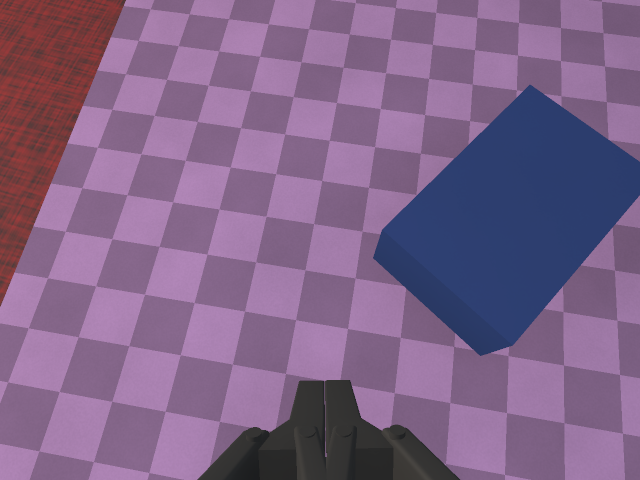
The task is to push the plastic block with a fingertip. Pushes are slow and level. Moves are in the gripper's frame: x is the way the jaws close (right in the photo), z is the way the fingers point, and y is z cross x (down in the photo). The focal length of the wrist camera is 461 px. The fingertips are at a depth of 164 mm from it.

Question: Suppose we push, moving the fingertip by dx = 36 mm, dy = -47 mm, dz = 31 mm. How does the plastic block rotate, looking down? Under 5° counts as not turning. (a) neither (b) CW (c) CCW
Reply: b

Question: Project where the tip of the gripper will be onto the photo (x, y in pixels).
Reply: (413, 255)

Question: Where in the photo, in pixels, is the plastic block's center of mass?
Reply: (505, 219)
